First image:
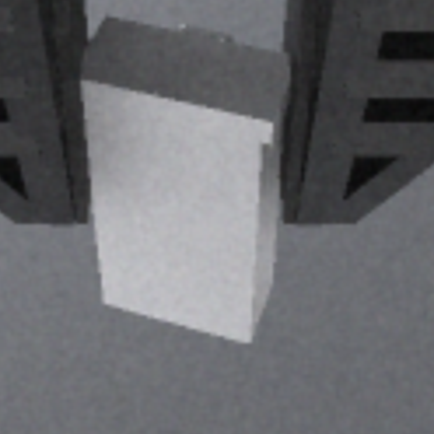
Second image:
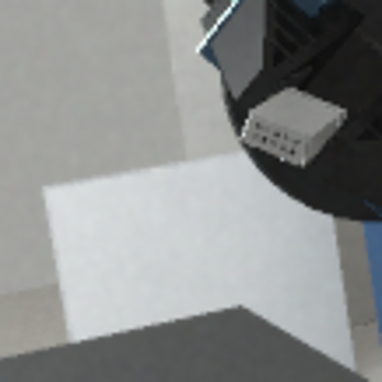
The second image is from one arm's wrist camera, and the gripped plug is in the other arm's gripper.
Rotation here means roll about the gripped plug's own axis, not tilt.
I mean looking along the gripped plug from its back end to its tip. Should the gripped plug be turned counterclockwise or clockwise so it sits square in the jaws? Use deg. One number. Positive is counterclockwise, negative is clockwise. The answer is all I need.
19.3
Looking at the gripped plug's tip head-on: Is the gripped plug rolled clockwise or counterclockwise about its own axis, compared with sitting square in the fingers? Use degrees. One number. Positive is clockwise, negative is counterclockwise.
-19.3
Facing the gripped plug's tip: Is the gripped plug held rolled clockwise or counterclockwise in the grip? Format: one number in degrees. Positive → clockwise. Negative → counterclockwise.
-19.3
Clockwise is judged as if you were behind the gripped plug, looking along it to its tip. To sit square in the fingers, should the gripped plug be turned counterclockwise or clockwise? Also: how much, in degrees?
counterclockwise, 19.3 deg
